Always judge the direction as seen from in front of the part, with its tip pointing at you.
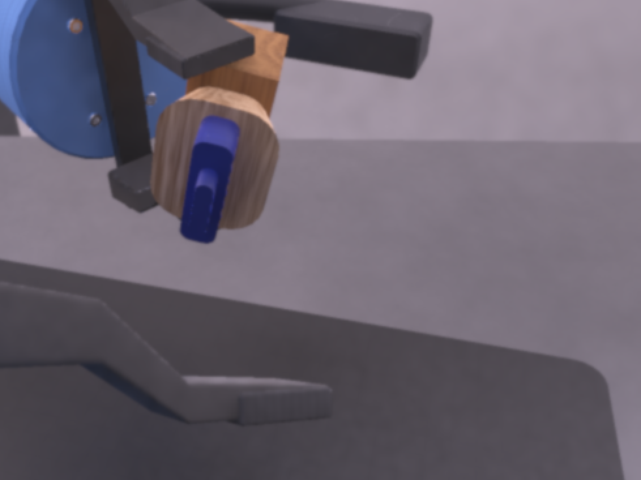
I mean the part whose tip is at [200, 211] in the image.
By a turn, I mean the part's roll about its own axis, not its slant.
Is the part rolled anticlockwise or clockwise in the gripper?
Clockwise
